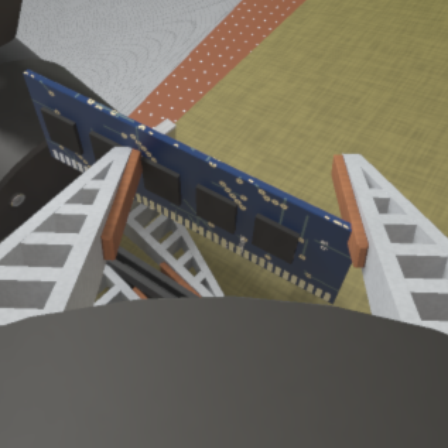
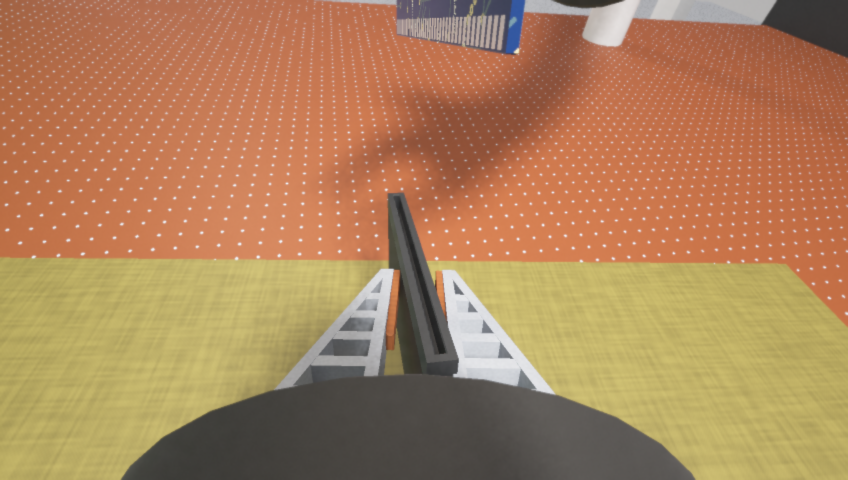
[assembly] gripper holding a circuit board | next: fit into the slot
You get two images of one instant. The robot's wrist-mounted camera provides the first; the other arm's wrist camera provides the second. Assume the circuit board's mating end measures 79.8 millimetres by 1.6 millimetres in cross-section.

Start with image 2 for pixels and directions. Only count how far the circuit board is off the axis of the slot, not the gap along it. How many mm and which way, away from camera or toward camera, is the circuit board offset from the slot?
5.6 mm toward the camera.
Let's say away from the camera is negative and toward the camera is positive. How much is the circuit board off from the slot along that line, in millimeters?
+5.6 mm
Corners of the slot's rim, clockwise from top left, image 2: (393,196), (399,196), (445,348), (434,349)
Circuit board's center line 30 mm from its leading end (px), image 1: (177,144)
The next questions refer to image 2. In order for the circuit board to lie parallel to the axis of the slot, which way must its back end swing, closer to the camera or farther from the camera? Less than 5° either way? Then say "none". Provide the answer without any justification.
none
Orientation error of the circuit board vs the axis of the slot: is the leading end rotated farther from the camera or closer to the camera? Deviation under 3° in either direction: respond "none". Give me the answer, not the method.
none
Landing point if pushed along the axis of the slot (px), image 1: (187,309)
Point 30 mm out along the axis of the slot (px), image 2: (413,146)
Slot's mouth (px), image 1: (207,313)
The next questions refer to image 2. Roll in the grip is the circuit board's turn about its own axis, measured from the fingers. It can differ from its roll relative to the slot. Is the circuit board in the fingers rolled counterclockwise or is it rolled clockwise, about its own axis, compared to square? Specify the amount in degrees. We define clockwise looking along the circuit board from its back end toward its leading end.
Clockwise, 27°
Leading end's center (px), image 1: (181,221)
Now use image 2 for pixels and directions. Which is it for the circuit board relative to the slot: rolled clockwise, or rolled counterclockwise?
Counterclockwise
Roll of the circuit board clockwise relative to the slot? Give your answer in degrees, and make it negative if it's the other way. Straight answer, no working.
-3
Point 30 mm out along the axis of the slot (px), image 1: (207,271)
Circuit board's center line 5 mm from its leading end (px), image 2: (432,12)
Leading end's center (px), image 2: (431,40)
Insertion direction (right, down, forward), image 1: [-0.05, 0.66, 0.75]
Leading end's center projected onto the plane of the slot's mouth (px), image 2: (423,259)
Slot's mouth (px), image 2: (411,249)
